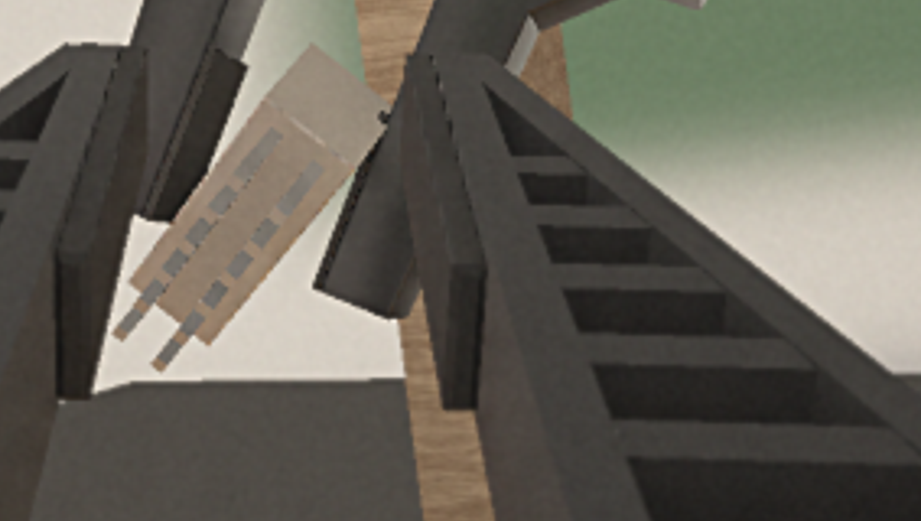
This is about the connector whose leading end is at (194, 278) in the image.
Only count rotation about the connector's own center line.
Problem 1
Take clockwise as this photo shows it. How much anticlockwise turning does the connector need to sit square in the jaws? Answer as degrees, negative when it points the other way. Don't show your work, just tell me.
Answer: 21.3
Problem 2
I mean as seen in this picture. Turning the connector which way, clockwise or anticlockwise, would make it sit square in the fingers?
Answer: anticlockwise
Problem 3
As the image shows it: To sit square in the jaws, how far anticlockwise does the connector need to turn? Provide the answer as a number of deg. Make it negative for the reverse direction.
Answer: 21.3
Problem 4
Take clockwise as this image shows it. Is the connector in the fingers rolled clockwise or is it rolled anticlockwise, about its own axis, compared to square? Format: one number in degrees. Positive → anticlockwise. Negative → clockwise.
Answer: -21.3
